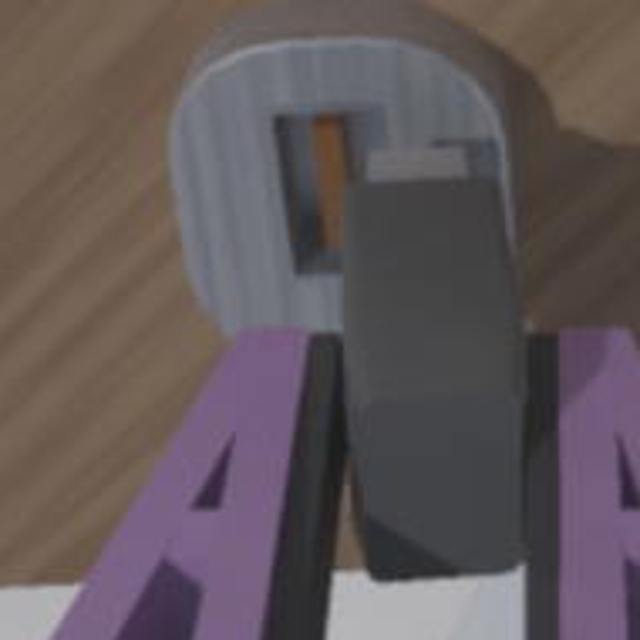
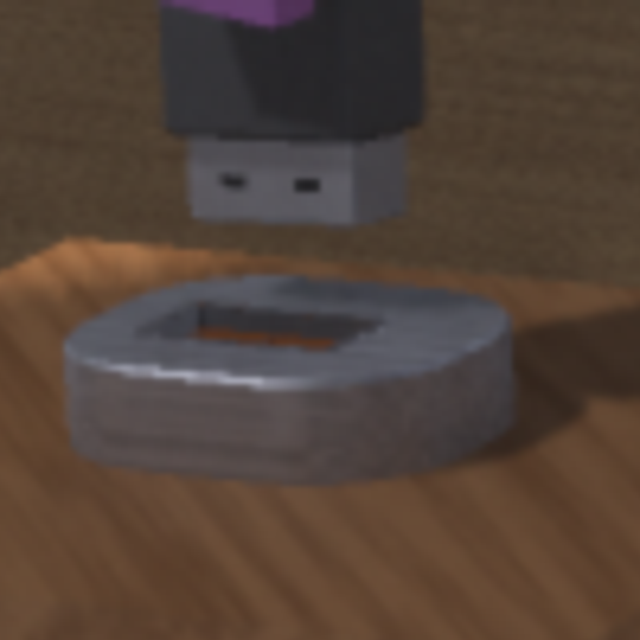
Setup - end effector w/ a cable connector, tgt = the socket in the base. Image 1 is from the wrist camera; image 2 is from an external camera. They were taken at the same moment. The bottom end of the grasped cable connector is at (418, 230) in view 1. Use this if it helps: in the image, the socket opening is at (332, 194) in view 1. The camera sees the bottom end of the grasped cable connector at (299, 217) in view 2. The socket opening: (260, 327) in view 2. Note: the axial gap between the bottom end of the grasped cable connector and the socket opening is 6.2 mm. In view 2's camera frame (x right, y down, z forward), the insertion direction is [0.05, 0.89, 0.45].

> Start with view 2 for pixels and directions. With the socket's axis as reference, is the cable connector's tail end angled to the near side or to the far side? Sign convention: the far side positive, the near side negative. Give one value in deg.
+7
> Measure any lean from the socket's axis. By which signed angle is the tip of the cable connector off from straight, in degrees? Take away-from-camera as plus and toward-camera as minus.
-7°
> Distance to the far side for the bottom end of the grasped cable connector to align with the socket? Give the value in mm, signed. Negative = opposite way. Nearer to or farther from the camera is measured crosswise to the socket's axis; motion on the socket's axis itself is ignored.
-6.4
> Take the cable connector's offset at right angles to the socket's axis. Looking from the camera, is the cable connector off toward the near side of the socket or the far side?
Far side
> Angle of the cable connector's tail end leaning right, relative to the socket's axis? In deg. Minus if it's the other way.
+1
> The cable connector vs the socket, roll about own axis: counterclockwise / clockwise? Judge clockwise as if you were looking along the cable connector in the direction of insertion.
Clockwise
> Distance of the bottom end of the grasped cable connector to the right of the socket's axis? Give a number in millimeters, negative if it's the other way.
+3.3
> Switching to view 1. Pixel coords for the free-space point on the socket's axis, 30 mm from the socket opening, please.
(285, 450)
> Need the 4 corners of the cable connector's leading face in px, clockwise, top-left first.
(368, 149), (464, 144), (466, 307), (374, 312)
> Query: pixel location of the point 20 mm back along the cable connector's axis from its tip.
(433, 388)
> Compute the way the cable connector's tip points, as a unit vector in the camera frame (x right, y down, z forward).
[-0.13, -0.41, 0.90]
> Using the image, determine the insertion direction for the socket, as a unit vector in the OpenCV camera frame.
[-0.02, -0.46, 0.89]
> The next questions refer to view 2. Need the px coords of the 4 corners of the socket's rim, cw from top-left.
(143, 332), (198, 305), (377, 321), (324, 349)
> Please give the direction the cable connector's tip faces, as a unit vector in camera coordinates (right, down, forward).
[0.03, 0.94, 0.34]
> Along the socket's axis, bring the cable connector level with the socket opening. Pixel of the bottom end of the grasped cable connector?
(304, 301)
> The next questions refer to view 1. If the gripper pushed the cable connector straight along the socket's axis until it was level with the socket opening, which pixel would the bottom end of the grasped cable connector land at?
(423, 185)
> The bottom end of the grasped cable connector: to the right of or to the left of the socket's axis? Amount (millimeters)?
Right, 6.9 mm
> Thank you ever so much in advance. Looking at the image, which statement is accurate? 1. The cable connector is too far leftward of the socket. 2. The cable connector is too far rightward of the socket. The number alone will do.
2
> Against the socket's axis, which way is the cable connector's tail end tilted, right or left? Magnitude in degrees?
Right, 6°
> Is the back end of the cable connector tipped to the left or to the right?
right
